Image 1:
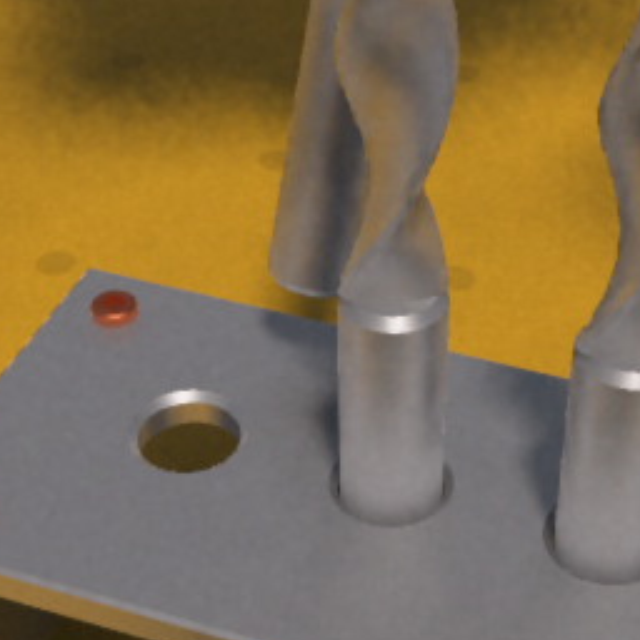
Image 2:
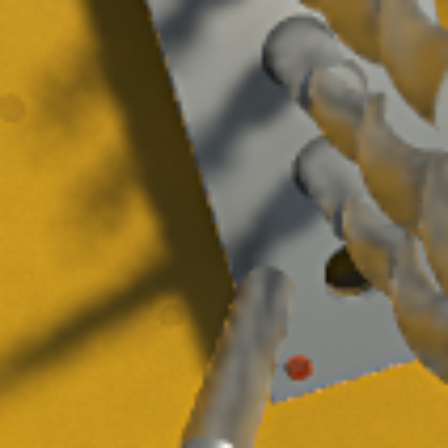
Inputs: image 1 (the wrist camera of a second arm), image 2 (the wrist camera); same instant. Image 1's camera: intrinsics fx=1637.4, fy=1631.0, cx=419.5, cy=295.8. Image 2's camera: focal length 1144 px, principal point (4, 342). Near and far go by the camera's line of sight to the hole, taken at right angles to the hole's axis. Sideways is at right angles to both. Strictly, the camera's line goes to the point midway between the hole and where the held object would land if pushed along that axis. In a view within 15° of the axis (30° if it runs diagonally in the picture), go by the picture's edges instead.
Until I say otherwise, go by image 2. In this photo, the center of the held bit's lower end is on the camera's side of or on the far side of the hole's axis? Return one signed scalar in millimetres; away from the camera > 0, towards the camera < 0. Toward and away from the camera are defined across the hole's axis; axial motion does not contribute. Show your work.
Image 2: leading end at (268, 289), hole at (354, 273)
Image 1: leading end at (313, 282), hole at (188, 430)
Let g be the gap along the axis, d the offset away from image 2's camera, and s the offset to the right in image 2
s ≈ -11.7 mm
In image 2 it looks -4.2 mm out along the axis: 0.5 g + 0.86 d + 0.06 s = -4.2
In image 1 it looks 11.2 mm out along the axis: 0.73 g + 0.2 d - 0.65 s = 11.2
Solving: g = 7.2 mm, d = -8.2 mm
Answer: -8.2
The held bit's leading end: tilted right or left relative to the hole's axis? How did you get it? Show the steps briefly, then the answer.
Leading end at (268, 289)
30 mm back along its center line: (229, 405)
If it were straight, that would be at (319, 400)
The difference has a component of 81.8 px left
At about 8.53 px/mm, that's 81.8 / 8.53 = 9.6 mm
Its rear end leans asin(9.6 / 30) = 19° that way, so its leading end points right
Answer: Right
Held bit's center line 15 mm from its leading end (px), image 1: (343, 110)
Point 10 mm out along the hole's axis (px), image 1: (179, 335)
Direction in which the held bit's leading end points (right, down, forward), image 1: [-0.19, 0.92, 0.34]
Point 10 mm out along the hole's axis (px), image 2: (374, 303)
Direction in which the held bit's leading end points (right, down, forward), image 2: [0.34, -0.50, 0.80]
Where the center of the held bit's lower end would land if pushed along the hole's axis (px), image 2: (258, 268)
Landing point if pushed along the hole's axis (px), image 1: (314, 348)
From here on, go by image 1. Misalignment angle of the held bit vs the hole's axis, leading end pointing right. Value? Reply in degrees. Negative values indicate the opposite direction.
-12
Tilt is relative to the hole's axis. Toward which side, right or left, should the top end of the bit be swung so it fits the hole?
left
